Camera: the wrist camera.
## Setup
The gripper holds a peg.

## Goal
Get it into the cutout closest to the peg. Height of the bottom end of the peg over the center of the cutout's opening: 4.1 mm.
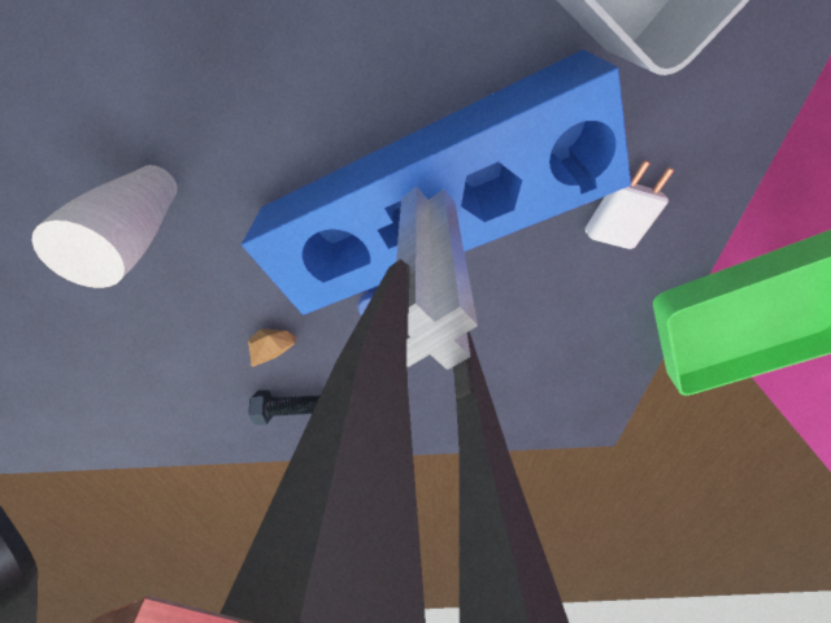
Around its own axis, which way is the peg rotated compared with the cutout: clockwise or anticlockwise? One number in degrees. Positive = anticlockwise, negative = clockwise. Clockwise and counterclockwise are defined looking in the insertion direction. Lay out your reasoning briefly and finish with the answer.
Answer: Across its tip, its midline runs from [405, 229] to [449, 195]
Matched to the cutout, that would run from [401, 223] to [453, 201]
So it's rolled about 15° anticlockwise
So: 15
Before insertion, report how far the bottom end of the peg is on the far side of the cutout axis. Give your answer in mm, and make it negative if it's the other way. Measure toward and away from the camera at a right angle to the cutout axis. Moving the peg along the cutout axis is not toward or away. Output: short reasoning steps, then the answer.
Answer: Tip at [427, 212], cutout at [409, 228]
Gap along the axis ≈ 4.1 mm
Pushed straight in, it lands at [426, 209]
Its miss has a component of 17.3 px nearer to the camera
Scale that way ≈ 1.48 px/mm
Offset = 17.3 / 1.48 = 11.7 mm
So: -11.7
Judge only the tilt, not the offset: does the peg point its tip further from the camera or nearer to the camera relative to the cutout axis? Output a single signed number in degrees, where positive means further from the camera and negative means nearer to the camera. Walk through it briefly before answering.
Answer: If it were straight, the peg would be seen about 28° from end-on
It's seen about 24° from end-on
Its back end leans 28 - 24 = 4° nearer to the camera, so its tip points further from the camera
So: 4
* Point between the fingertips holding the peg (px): [430, 295]
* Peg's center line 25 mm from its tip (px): [427, 232]
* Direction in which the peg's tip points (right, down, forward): [0.00, -0.61, 0.79]
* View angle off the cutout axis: 30 degrees
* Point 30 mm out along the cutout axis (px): [410, 255]
